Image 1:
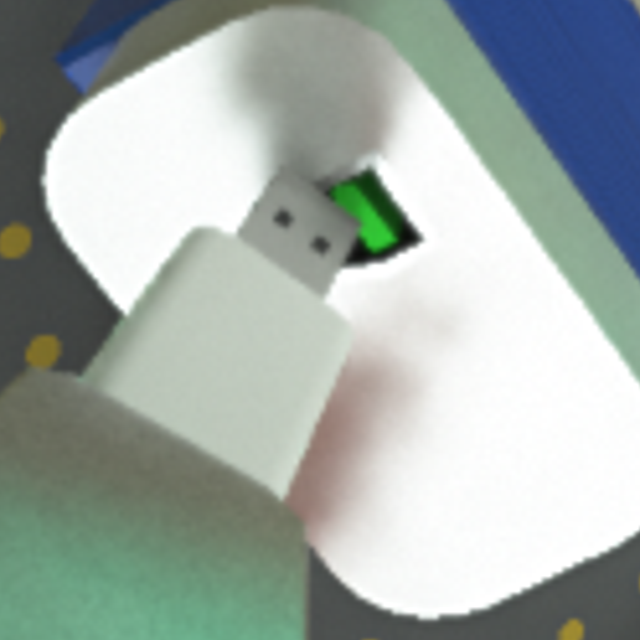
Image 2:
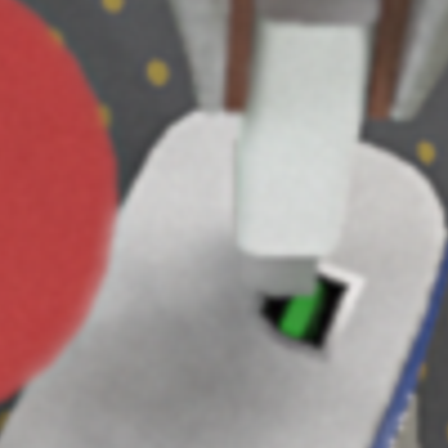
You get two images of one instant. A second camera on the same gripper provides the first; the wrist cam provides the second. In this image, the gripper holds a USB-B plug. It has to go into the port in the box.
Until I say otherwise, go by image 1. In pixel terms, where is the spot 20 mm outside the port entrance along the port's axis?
(305, 406)

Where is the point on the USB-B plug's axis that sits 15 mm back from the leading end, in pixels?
(233, 340)

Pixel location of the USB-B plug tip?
(298, 224)

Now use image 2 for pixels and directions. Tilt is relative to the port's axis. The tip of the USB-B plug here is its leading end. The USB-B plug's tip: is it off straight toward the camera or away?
Toward, by 6.6°.

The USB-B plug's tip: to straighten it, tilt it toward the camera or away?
Away, by 6.6°.

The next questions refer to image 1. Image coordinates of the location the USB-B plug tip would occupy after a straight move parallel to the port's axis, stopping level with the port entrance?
(300, 219)

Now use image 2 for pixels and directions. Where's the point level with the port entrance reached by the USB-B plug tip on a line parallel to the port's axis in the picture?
(277, 266)

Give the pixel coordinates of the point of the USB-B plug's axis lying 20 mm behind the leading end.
(292, 146)

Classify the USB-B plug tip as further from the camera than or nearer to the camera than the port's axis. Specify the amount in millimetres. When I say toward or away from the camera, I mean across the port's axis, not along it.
further, 4 mm

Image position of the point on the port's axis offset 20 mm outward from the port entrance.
(315, 210)

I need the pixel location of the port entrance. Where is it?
(302, 303)

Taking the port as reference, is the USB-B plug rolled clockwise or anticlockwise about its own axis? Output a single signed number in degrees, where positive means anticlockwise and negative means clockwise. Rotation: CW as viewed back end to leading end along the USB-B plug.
22.6

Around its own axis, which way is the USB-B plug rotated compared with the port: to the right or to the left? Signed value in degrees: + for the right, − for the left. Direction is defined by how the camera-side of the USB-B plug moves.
22.6

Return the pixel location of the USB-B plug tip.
(277, 263)

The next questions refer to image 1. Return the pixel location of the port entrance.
(361, 223)
